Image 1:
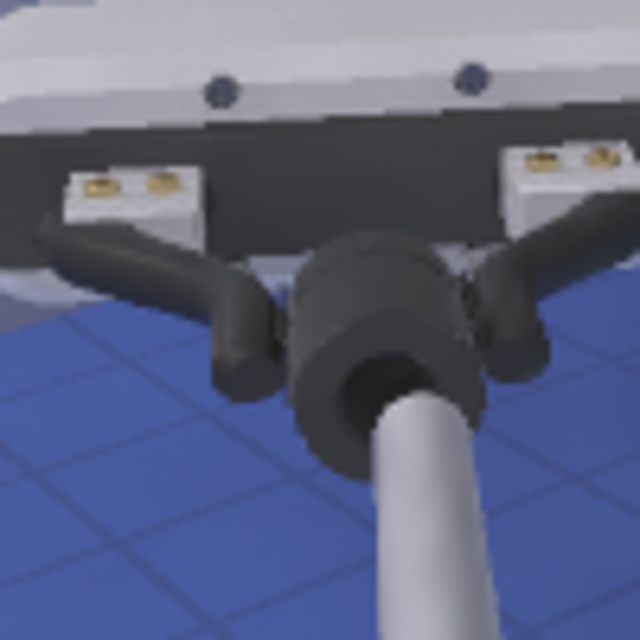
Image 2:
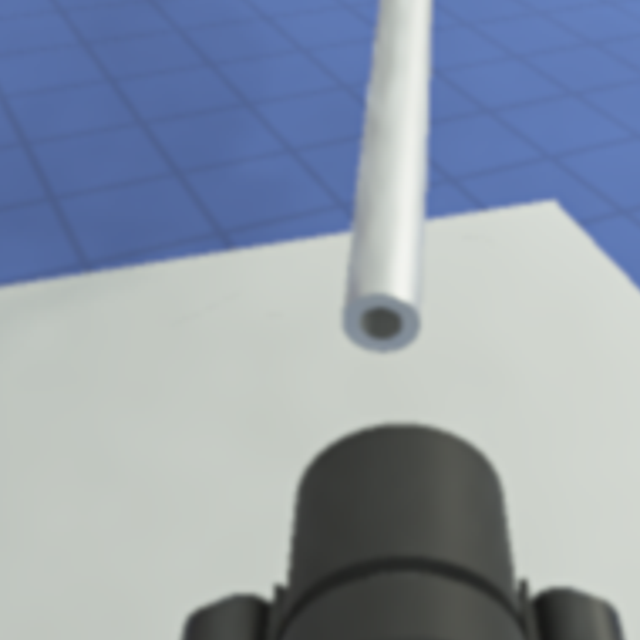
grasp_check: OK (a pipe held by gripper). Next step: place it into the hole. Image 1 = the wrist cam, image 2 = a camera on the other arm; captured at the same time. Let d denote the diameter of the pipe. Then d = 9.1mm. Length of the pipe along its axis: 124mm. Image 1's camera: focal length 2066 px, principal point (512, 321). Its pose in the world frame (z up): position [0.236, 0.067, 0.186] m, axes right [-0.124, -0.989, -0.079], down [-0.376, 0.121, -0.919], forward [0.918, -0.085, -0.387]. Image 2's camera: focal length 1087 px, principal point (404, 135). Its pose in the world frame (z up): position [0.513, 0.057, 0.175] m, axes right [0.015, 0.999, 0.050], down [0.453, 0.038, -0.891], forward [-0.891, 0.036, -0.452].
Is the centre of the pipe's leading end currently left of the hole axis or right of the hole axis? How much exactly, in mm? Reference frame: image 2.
1.8 mm left
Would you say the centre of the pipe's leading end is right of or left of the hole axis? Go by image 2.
left
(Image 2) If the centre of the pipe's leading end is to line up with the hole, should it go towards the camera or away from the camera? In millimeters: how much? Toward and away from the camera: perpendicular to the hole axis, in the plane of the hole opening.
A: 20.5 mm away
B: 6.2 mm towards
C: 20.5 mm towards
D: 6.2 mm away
D
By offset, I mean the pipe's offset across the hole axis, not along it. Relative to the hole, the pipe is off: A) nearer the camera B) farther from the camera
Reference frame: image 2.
A
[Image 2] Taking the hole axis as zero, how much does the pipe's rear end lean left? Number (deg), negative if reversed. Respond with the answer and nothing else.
-3
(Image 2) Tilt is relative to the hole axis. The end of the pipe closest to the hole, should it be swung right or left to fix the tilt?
It should be swung right.
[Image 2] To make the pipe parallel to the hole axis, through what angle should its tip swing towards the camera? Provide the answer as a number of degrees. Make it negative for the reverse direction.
8
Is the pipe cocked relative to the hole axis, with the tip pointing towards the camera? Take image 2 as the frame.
no
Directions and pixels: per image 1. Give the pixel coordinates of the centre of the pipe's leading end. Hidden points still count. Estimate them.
(422, 439)
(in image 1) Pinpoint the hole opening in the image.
(390, 401)
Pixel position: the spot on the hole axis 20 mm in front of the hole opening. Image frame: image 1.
(405, 491)
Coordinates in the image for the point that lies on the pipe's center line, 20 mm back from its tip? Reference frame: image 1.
(429, 517)
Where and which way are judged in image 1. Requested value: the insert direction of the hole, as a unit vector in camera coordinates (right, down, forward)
[-0.13, -0.40, 0.91]
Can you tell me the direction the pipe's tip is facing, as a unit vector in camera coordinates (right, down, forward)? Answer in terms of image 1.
[-0.07, -0.28, 0.96]
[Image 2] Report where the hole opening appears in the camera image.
(399, 502)
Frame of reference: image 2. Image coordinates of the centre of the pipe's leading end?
(381, 323)
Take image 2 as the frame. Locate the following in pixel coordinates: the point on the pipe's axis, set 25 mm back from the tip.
(390, 193)
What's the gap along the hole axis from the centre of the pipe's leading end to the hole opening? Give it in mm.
21.2 mm
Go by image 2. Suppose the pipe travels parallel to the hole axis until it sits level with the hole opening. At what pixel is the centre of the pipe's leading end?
(380, 453)
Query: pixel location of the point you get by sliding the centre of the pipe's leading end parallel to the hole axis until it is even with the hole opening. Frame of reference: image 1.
(404, 347)
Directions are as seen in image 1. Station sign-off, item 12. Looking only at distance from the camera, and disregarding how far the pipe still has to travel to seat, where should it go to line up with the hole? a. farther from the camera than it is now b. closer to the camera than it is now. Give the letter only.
a
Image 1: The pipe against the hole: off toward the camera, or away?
toward the camera
